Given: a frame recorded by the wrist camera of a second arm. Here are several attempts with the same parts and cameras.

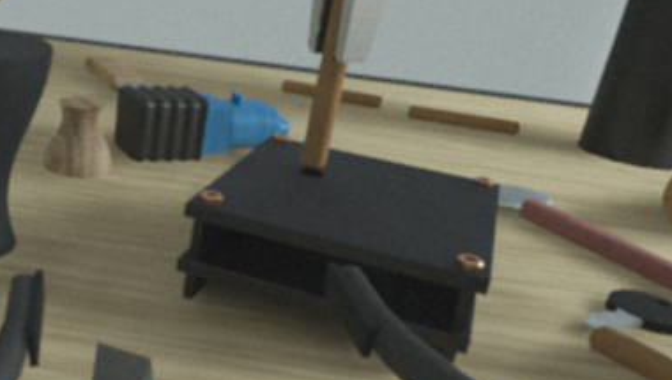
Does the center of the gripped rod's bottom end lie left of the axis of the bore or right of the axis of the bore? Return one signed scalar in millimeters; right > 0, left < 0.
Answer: 0.0
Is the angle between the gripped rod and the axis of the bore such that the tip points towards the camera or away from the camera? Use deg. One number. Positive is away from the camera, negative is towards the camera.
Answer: 0
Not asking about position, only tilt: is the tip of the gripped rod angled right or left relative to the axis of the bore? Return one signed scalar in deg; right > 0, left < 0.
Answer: 0
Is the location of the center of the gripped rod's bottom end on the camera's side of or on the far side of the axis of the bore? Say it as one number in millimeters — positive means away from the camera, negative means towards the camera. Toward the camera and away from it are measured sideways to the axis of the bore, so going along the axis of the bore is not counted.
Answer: 0.0

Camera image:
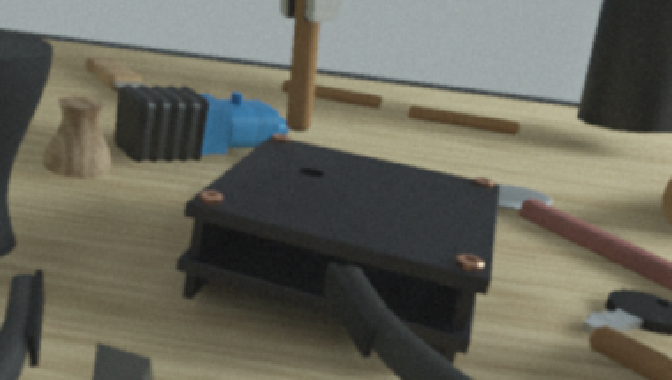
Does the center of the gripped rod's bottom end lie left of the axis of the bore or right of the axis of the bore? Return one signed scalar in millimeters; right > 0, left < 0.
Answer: -6.7
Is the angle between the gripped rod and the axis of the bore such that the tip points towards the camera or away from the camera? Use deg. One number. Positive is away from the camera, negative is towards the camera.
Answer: 0
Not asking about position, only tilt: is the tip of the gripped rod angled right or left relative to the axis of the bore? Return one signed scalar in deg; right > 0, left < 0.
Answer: 6
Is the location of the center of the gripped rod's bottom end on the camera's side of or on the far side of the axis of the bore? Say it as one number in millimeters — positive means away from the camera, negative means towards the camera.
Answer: 8.1

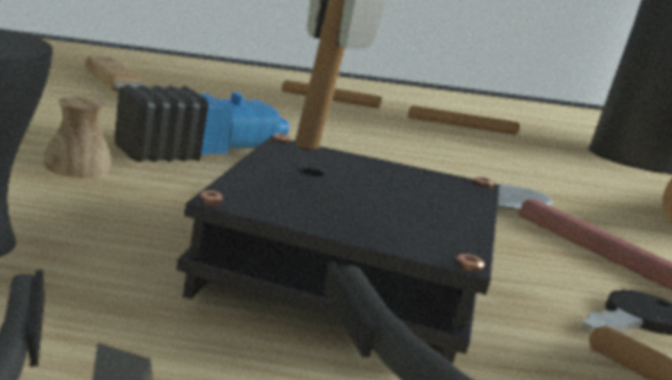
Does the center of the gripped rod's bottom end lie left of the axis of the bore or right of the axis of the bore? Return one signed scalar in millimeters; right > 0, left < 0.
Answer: -3.1
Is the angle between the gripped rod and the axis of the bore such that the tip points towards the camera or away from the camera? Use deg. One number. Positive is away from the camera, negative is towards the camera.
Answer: 8
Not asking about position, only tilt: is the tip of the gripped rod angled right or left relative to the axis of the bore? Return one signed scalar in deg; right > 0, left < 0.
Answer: -3
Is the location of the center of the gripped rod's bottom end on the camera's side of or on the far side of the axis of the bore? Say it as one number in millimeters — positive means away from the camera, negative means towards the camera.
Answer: 2.6

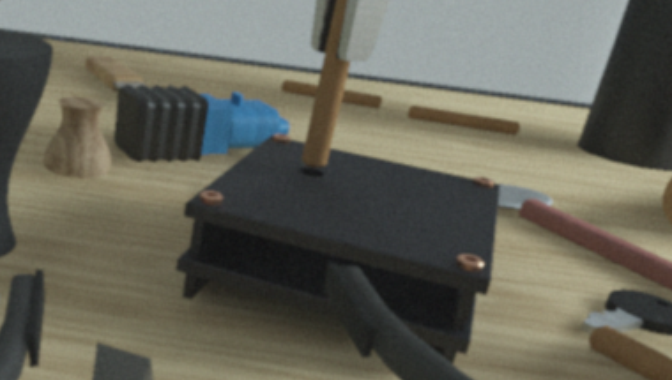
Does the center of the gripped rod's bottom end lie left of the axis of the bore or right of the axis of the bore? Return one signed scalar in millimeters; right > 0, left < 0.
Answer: 0.3
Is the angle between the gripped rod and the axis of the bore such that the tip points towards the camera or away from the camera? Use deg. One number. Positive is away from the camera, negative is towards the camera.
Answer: -2
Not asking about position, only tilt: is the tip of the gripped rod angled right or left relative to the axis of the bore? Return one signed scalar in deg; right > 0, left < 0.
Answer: -1
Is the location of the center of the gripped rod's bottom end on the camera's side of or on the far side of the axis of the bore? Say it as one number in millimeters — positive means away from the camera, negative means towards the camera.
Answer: -0.2
